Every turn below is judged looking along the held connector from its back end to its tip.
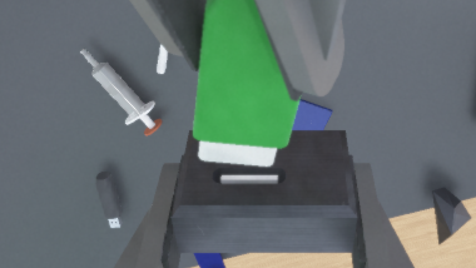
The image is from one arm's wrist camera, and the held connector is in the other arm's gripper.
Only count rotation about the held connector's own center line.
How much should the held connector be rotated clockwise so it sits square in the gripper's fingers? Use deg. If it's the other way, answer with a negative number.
+33
